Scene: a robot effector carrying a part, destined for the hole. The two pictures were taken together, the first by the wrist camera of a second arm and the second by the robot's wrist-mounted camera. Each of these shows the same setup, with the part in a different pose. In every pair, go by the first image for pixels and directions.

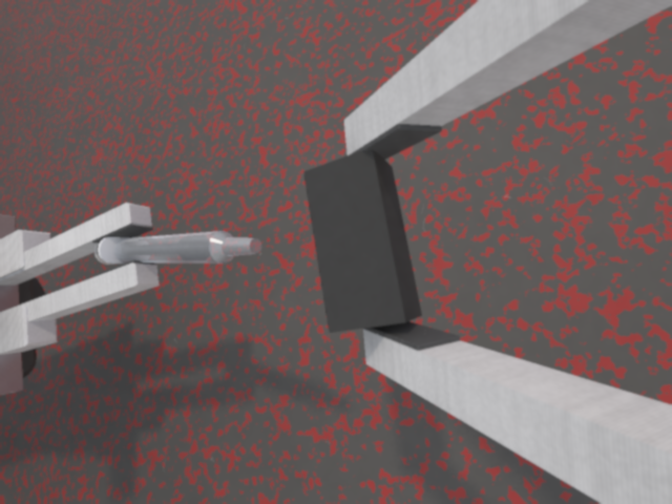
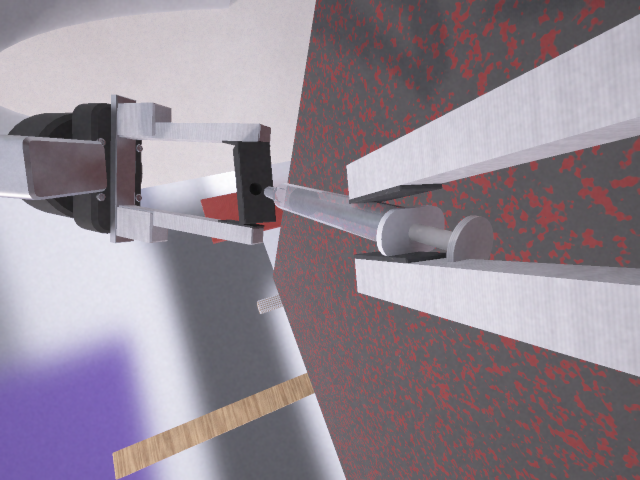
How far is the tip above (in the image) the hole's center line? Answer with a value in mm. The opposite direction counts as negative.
3
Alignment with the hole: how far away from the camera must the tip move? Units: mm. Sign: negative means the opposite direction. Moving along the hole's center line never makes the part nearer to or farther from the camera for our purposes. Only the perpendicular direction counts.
-2
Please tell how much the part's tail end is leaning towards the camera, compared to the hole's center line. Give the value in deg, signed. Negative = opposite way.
-13
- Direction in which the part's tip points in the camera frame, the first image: [0.81, -0.01, -0.59]

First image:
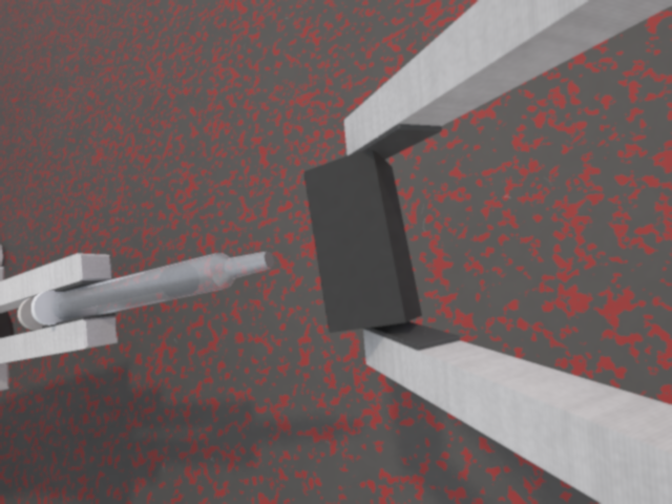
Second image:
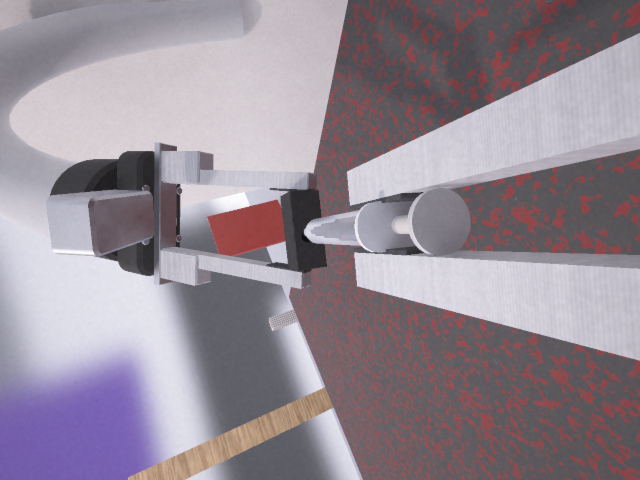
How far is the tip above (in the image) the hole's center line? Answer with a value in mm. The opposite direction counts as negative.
-1
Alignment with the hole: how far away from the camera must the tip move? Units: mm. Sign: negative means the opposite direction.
4
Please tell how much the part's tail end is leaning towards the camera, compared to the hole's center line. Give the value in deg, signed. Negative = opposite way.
4
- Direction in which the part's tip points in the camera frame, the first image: [0.92, -0.20, -0.35]

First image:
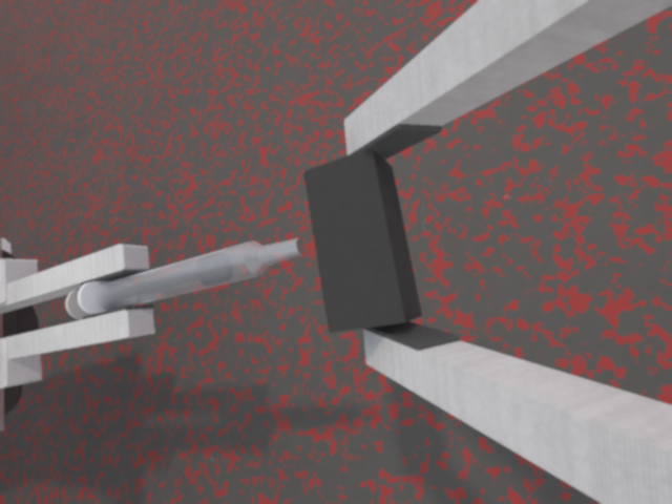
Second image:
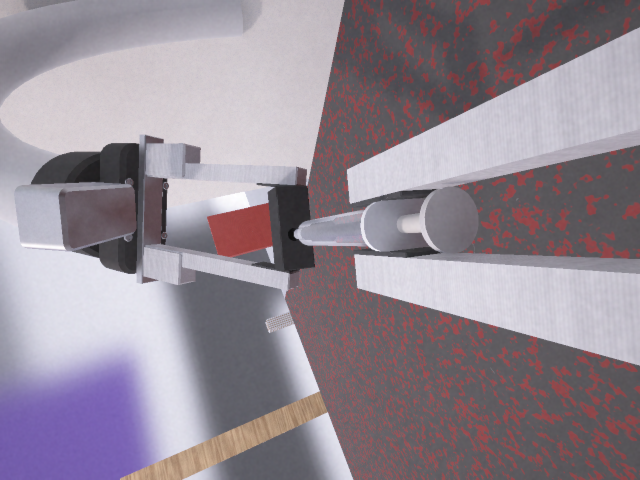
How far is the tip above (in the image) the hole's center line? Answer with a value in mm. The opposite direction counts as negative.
0
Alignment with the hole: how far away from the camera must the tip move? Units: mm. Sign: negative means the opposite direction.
0
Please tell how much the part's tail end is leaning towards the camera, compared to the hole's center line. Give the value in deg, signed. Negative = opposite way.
0
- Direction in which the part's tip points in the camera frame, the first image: [0.89, -0.22, -0.41]
